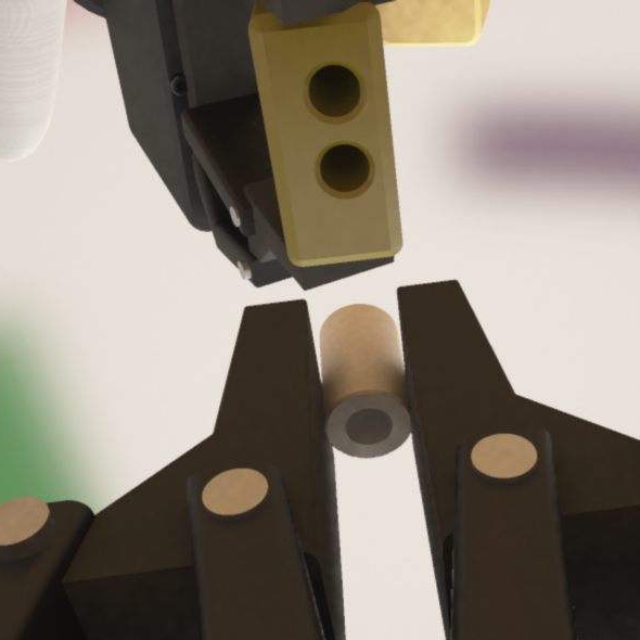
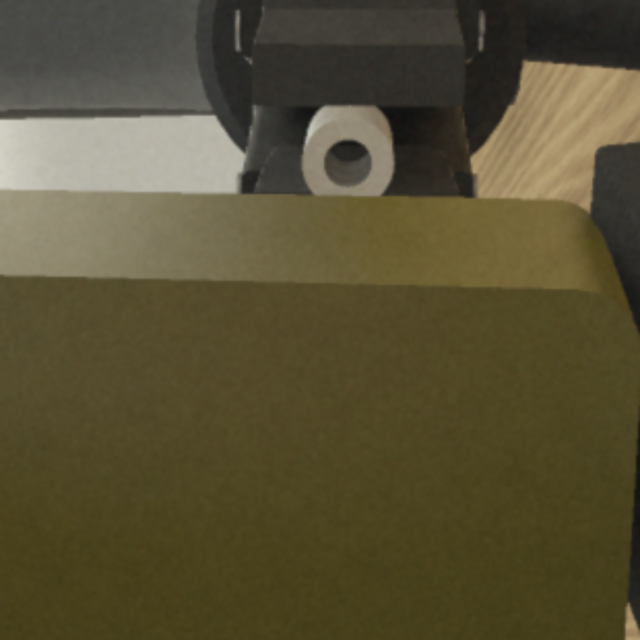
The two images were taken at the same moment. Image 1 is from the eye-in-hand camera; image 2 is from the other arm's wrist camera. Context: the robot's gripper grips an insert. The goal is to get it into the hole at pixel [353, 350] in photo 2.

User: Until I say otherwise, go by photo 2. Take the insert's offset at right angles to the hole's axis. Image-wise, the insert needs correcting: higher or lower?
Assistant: Lower

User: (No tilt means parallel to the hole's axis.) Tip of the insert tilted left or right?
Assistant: Right

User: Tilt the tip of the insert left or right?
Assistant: Left

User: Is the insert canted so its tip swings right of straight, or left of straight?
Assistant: Right

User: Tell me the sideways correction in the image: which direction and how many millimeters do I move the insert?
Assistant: Right, 5.7 mm
